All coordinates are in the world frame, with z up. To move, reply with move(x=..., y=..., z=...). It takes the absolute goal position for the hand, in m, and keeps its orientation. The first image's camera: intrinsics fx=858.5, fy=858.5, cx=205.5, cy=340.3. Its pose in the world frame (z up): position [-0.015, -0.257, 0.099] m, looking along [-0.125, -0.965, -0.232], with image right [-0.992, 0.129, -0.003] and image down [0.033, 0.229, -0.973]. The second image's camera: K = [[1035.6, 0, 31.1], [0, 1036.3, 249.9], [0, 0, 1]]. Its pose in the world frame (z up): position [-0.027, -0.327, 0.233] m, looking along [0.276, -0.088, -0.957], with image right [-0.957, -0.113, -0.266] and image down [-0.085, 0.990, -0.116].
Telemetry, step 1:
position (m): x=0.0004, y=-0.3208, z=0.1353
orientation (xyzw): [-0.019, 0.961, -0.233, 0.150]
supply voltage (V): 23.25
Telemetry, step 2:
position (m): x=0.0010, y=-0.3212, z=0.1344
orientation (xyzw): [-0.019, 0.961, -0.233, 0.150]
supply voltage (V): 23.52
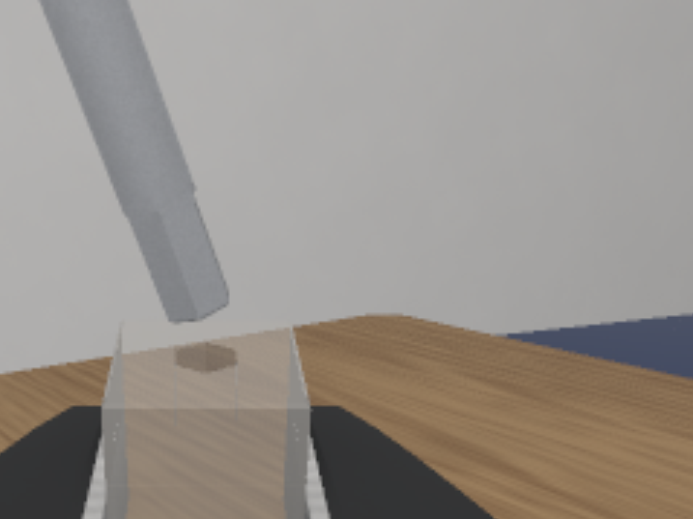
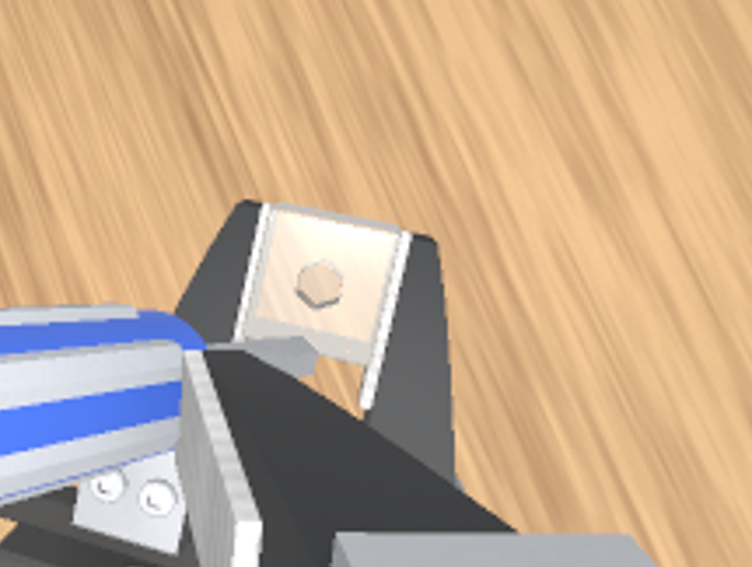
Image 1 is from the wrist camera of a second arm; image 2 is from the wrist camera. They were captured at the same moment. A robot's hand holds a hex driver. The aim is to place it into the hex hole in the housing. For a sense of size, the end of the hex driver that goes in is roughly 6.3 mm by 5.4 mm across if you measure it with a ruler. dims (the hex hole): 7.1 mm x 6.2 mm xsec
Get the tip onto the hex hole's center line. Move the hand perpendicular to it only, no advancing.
move(x=-0.0006, y=-0.3301, z=0.1362)
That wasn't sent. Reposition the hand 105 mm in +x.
move(x=0.1060, y=-0.3212, z=0.1344)
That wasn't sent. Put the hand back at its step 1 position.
move(x=0.0004, y=-0.3208, z=0.1353)
